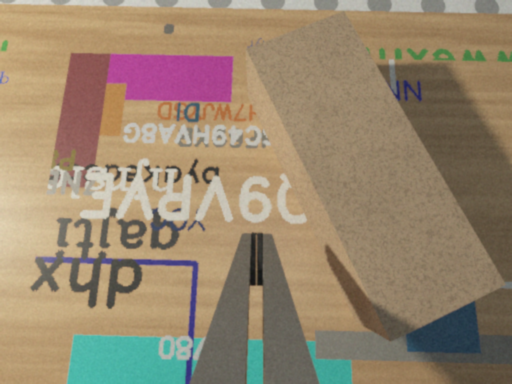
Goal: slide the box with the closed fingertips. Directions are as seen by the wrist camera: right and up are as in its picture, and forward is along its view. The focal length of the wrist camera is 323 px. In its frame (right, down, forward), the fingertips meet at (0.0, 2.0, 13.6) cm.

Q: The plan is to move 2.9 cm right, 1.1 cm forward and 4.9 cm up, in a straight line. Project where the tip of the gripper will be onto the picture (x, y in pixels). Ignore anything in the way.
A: (319, 127)

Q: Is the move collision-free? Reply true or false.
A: false

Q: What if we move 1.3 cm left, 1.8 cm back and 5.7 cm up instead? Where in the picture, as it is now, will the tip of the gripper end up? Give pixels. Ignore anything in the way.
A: (221, 92)

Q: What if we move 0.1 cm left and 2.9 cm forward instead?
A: (254, 231)

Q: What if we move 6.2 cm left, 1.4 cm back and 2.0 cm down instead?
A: (92, 297)
